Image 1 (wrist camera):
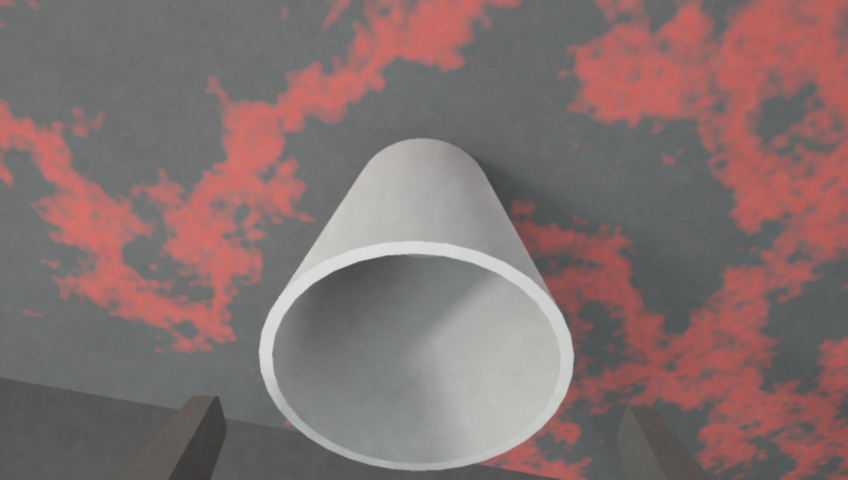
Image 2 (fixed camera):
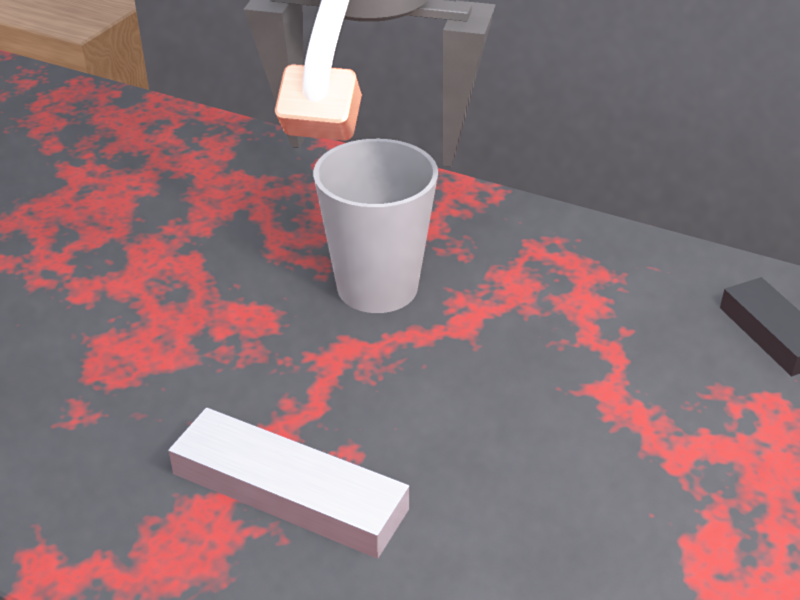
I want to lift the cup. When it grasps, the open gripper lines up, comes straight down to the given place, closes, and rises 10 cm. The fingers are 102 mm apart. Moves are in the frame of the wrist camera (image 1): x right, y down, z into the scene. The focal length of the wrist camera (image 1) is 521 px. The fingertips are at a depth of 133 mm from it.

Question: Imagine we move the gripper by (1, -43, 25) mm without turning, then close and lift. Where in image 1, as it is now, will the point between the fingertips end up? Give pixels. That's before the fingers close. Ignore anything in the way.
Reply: (425, 246)

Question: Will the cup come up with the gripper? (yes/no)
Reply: yes

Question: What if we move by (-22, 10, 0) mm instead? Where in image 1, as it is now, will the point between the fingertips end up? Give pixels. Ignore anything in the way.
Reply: (337, 453)

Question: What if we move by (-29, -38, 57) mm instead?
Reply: (343, 258)

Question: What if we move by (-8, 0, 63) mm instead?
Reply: (401, 359)

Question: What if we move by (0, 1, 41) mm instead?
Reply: (422, 377)

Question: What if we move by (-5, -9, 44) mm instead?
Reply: (407, 347)

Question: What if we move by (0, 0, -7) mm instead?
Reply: (421, 426)

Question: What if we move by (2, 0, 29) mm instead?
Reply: (427, 384)
